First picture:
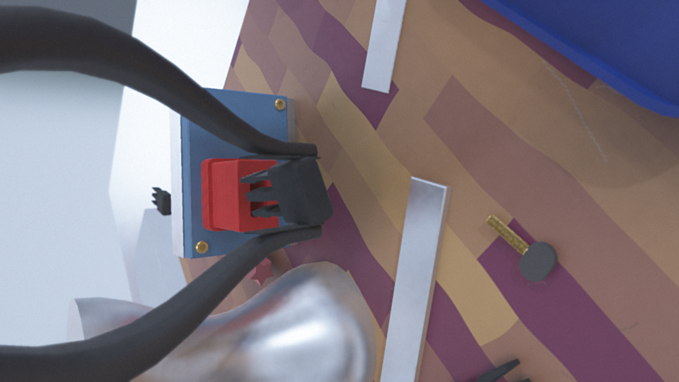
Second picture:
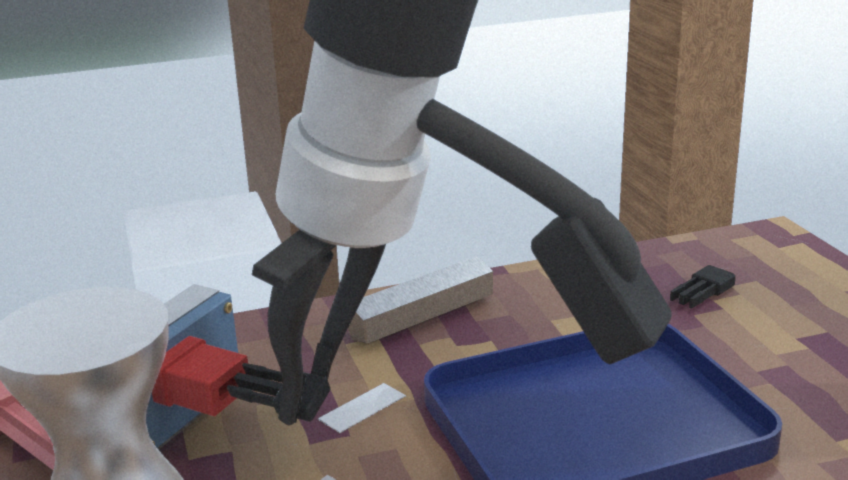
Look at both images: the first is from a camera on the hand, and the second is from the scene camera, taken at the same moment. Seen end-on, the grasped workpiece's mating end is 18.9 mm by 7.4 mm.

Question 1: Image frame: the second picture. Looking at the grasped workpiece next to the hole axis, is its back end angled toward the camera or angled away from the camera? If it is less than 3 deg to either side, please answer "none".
none
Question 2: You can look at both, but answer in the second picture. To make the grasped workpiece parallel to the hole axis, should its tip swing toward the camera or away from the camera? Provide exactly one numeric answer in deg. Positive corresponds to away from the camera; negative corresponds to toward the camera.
+2
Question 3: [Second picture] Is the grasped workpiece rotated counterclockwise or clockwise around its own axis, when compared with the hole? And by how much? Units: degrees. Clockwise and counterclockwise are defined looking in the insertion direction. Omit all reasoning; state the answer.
20 deg counterclockwise
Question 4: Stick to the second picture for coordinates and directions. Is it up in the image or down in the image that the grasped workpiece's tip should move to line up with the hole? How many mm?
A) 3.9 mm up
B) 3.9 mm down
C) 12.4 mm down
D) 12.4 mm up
B
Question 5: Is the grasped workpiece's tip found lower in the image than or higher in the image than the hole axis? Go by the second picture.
Higher
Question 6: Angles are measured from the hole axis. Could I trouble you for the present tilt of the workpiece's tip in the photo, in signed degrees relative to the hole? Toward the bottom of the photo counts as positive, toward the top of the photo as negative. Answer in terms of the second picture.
+2°
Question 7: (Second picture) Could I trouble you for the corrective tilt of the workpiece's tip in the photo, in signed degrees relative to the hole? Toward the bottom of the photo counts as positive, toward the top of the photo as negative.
-2°
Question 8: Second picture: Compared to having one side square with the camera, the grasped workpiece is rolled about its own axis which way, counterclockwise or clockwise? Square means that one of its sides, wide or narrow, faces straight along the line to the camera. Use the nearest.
Clockwise
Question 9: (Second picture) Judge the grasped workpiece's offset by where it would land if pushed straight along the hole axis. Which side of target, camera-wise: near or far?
Near.
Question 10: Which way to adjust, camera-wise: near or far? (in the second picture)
Far.
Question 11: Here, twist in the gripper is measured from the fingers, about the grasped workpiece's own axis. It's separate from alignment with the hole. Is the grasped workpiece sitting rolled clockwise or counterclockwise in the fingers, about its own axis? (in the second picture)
Counterclockwise
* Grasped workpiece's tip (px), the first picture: (253, 194)
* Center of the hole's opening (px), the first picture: (258, 195)
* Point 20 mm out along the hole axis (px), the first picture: (280, 196)
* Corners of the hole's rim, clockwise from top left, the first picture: (249, 173), (266, 173), (267, 216), (250, 218)
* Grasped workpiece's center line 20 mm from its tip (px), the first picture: (275, 193)
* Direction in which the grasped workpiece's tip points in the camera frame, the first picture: [-0.59, 0.04, 0.80]
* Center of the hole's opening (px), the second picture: (231, 385)
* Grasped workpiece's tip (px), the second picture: (237, 379)
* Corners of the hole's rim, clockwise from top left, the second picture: (218, 388), (242, 369), (243, 382), (220, 402)
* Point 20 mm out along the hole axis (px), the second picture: (262, 394)
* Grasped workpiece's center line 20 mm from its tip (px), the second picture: (270, 387)
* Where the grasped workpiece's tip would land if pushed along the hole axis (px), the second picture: (230, 377)
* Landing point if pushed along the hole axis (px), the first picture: (249, 194)
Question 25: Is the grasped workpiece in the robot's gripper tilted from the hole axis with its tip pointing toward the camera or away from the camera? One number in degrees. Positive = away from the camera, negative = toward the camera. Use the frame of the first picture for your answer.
0
